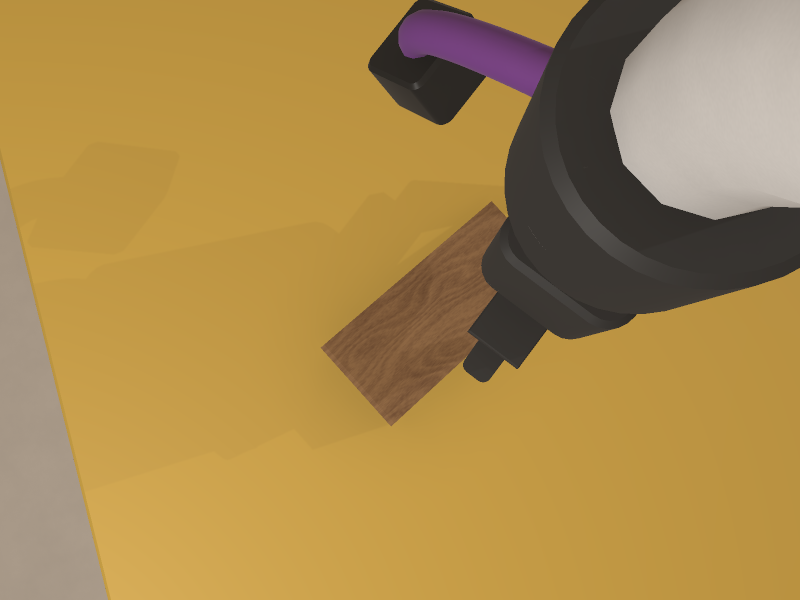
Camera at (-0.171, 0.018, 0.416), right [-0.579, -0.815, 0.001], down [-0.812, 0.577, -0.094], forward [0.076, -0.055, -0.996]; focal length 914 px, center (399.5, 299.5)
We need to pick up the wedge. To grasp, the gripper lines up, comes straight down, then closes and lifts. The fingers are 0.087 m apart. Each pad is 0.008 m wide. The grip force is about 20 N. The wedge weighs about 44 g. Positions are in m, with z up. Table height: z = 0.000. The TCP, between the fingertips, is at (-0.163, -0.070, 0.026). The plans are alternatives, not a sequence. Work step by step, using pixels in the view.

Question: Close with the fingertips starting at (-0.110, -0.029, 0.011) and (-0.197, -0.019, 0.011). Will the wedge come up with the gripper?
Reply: Open fingertips: (405, 214) and (500, 384)
Their height above the table: 0.011 m
Way in: clear.
The fingers overlap it by 0.006 m from their tips.
Width at the pads: 0.046 m
Once gripped, the pads press on it about 15° from head-on.
Weight: about 44 g
Center of mass: (419, 330), 0.020 m horizontally from the middle of where it's gripped
The pads can hold that.
Answer: Yes.

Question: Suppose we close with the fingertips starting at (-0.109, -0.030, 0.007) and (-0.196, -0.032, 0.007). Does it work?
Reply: Open fingertips: (405, 212) and (523, 366)
Their height above the table: 0.007 m
Way in: clear.
The fingers overlap it by 0.007 m from their tips.
Width at the pads: 0.044 m
Once gripped, the pads press on it about 5° from head-on.
Weight: about 44 g
Center of mass: (419, 330), 0.028 m horizontally from the middle of where it's gripped
The pads can hold that.
Answer: Yes.

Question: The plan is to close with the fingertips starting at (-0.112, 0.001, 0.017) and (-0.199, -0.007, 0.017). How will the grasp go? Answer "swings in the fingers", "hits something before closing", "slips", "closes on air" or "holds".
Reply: Open fingertips: (353, 253) and (483, 403)
Their height above the table: 0.017 m
Way in: clear.
The fingers overlap it by 0.004 m from their tips.
Width at the pads: 0.043 m
Once gripped, the pads press on it head-on.
Weight: about 44 g
Center of mass: (419, 330), 0.001 m horizontally from the middle of where it's gripped
The pads can hold that.
Answer: holds

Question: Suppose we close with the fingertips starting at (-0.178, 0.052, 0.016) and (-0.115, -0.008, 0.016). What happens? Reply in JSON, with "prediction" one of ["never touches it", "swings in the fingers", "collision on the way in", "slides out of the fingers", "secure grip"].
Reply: Open fingertips: (345, 444) and (374, 247)
Their height above the table: 0.016 m
Way in: clear.
The fingers overlap it by 0.013 m from their tips.
They meet a corner or a slope.
That's too steep for friction to hold.
Answer: {"prediction": "slides out of the fingers"}

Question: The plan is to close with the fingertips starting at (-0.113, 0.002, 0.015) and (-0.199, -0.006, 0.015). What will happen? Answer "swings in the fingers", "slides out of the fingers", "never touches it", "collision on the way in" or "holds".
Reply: Open fingertips: (351, 257) and (481, 406)
Their height above the table: 0.015 m
Way in: clear.
The fingers overlap it by 0.007 m from their tips.
Width at the pads: 0.044 m
Once gripped, the pads press on it head-on.
Weight: about 44 g
Center of mass: (419, 330), 0.002 m horizontally from the middle of where it's gripped
The pads can hold that.
Answer: holds

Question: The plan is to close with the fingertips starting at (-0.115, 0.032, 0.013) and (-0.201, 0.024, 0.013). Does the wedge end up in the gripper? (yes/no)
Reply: Open fingertips: (298, 300) and (427, 450)
Their height above the table: 0.013 m
Way in: clear.
The fingers overlap it by 0.016 m from their tips.
Width at the pads: 0.044 m
Once gripped, the pads press on it head-on.
Weight: about 44 g
Center of mass: (419, 330), 0.032 m horizontally from the middle of where it's gripped
The pads can hold that.
Answer: yes
